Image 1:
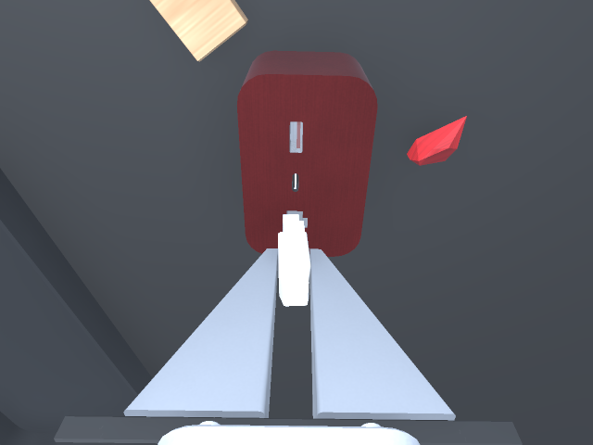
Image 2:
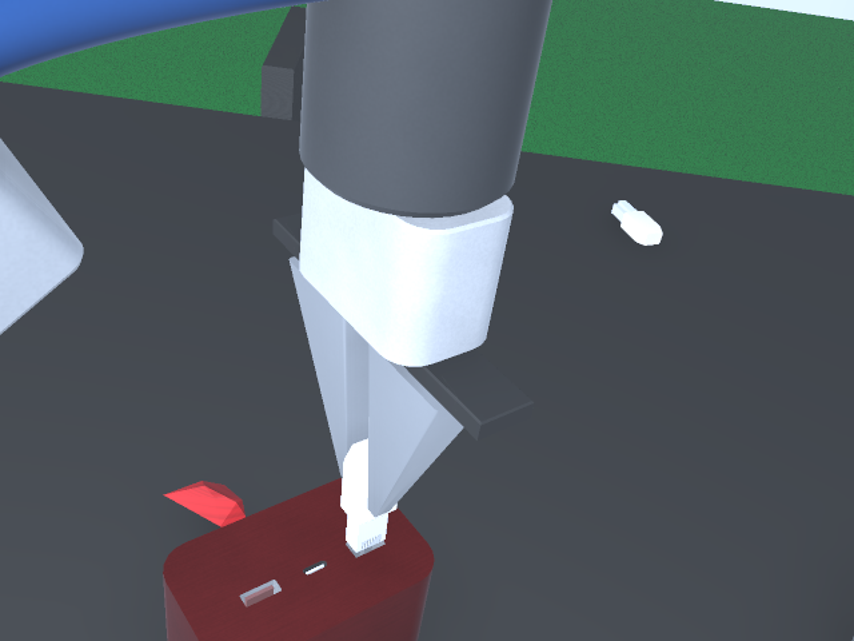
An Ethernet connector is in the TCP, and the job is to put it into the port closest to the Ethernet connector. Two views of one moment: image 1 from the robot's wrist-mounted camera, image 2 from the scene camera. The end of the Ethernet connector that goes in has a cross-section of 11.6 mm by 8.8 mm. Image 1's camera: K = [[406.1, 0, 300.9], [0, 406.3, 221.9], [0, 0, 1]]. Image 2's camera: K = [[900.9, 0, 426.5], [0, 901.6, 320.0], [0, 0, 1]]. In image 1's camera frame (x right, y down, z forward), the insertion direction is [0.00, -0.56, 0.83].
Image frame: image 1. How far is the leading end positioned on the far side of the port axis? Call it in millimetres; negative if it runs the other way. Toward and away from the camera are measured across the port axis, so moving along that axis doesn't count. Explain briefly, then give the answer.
Image 1: leading end at (290, 225), port at (294, 222)
Image 2: leading end at (365, 540), port at (365, 543)
Let g be the gap along the axis, d the offset away from image 1's camera, and s the offset to the right in image 1
s ≈ -1.8 mm
In image 1 it looks 1.2 mm out along the axis: 0.56 g + 0.83 d + 0.01 s = 1.2
In image 2 it looks -0.2 mm across the axis (right is positive): 0.78 d - 0.62 s = -0.2
Solving: g = 4.7 mm, d = -1.7 mm
Answer: -1.7
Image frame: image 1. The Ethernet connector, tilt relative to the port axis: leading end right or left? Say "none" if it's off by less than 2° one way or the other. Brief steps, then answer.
Leading end at (290, 225)
30 mm back along its center line: (294, 272)
If it were straight, that would be at (288, 271)
The difference has a component of 5.3 px right
At about 2.71 px/mm, that's 5.3 / 2.71 = 2.0 mm
Its rear end leans asin(2.0 / 30) = 4° that way, so its leading end points left
Answer: Left
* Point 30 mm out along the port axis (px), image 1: (293, 266)
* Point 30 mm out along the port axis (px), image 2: (374, 482)
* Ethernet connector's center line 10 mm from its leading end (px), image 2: (367, 518)
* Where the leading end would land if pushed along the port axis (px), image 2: (364, 549)
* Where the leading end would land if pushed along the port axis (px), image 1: (290, 219)
